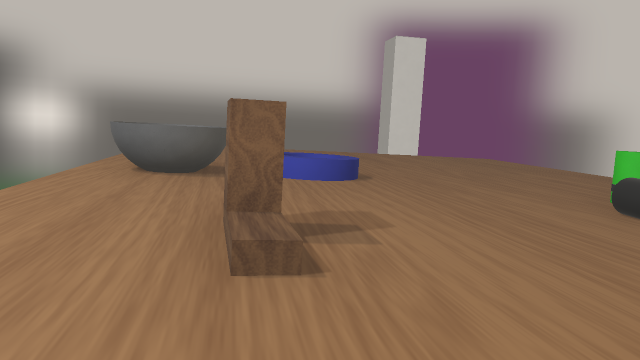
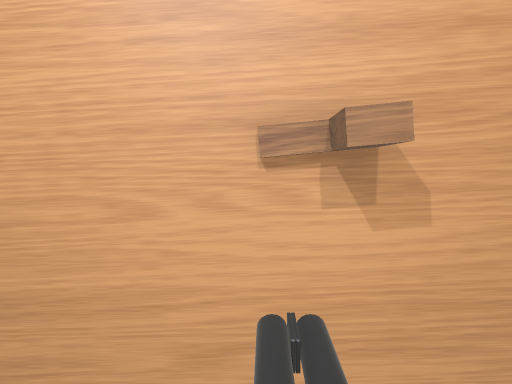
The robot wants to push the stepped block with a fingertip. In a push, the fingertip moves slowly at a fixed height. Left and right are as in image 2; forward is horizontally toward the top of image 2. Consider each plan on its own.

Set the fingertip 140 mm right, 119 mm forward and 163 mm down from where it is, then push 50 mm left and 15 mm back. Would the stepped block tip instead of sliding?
No

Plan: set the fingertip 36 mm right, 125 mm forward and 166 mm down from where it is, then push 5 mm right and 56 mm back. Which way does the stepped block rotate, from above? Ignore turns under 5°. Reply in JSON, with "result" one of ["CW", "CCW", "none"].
{"result": "CCW"}

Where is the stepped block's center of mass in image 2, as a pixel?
(347, 132)

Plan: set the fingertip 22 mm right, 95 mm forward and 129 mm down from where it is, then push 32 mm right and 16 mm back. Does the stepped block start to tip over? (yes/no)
no

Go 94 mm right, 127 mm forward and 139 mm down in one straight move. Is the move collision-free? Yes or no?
No

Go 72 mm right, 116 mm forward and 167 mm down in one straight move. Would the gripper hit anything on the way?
Yes.

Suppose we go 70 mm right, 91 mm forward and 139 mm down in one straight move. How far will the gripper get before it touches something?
About 147 mm

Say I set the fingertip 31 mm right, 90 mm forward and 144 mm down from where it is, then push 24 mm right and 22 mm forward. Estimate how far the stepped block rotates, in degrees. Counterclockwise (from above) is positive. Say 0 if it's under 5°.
-17

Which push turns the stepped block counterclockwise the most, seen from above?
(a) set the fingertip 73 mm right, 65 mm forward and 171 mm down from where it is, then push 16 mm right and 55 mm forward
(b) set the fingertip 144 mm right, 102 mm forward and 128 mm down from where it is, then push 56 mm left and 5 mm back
(a)
